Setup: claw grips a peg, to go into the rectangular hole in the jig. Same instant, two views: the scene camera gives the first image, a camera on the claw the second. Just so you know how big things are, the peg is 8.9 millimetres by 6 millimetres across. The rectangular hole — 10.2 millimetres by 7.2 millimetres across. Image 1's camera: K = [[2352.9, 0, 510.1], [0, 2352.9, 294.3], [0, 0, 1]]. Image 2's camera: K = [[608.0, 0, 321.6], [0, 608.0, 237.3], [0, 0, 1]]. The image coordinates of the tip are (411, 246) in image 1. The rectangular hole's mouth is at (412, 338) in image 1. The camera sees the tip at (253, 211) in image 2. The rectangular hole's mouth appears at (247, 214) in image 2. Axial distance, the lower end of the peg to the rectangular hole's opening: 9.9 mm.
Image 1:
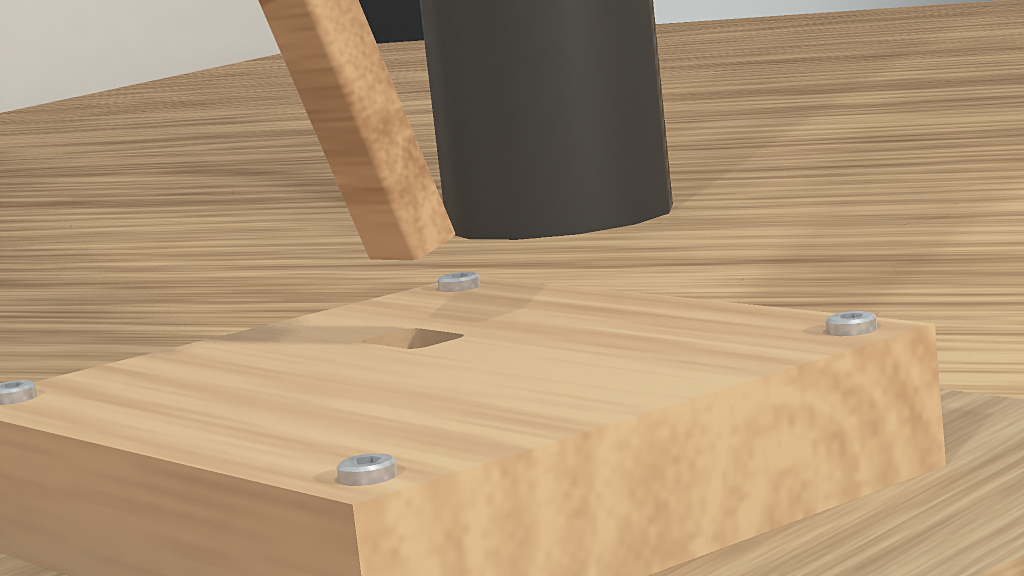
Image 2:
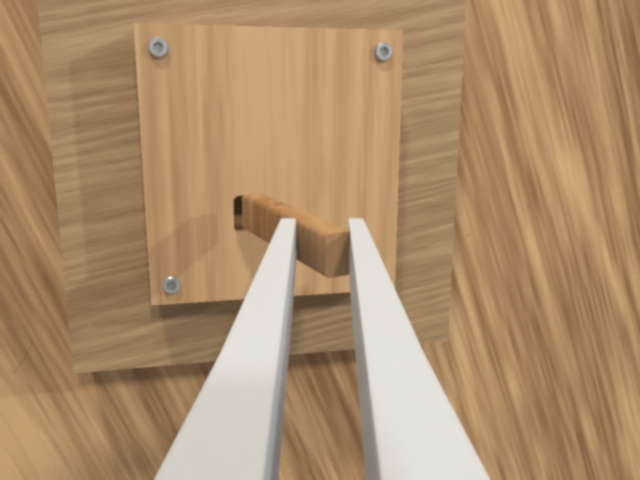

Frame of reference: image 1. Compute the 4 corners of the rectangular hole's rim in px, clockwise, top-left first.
(355, 341), (410, 327), (470, 335), (414, 350)
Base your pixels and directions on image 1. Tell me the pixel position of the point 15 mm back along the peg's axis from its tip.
(355, 112)
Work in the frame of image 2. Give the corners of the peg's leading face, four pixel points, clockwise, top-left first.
(242, 194), (264, 192), (264, 227), (242, 229)
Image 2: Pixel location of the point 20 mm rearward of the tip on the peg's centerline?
(289, 229)
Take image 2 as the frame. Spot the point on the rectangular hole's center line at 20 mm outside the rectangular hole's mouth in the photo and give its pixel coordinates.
(255, 230)
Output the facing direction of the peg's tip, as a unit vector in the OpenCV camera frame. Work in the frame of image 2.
[-0.50, -0.24, 0.83]
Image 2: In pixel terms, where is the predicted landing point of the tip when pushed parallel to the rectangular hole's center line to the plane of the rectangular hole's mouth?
(249, 204)
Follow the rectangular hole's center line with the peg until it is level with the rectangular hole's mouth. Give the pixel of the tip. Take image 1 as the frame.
(423, 341)
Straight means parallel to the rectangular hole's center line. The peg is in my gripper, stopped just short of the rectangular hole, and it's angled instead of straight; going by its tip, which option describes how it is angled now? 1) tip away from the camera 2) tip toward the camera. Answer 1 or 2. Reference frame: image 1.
1
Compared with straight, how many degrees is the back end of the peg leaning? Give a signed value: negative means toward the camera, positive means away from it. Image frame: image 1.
-8.4°
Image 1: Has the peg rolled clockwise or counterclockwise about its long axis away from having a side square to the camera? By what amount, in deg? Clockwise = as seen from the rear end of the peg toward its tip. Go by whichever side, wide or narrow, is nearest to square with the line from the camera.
32.6° counterclockwise
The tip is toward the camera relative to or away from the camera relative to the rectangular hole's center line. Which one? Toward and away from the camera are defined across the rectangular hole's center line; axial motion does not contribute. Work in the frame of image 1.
toward
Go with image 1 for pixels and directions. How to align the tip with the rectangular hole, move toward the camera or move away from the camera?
away
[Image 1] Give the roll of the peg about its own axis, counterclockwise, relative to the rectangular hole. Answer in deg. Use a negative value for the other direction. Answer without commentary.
0.0
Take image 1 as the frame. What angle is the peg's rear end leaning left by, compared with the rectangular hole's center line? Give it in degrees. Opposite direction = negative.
15.5
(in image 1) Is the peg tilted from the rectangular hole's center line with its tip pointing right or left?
right
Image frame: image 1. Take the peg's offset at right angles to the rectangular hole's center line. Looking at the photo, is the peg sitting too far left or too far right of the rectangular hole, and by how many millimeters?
Too far right, 1.0 mm
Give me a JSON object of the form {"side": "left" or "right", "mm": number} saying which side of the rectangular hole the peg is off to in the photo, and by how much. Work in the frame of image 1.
{"side": "right", "mm": 1.0}
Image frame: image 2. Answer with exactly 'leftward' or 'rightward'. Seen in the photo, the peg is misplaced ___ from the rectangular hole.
rightward
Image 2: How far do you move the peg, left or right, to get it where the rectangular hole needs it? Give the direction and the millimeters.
0.6 mm left
